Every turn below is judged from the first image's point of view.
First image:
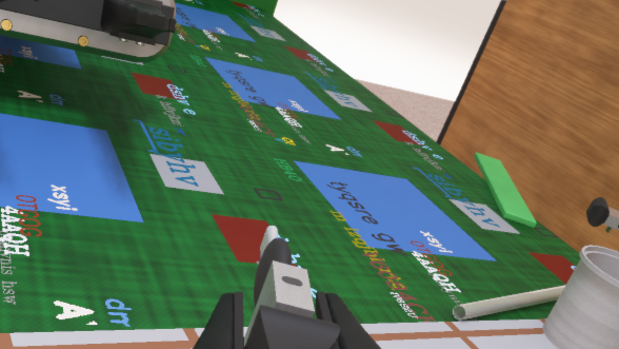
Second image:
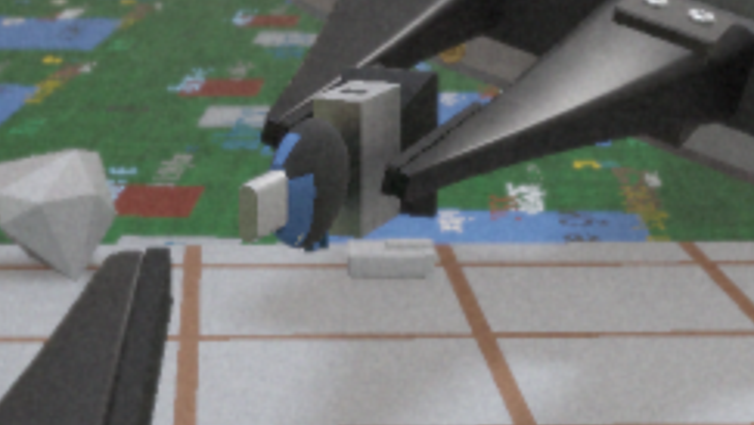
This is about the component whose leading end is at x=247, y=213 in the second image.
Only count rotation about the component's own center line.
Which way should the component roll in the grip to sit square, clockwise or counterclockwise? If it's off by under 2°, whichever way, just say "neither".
Counterclockwise
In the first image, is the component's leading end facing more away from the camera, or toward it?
Away
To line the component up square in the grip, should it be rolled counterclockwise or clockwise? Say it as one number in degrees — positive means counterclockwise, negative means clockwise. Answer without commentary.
+16.6
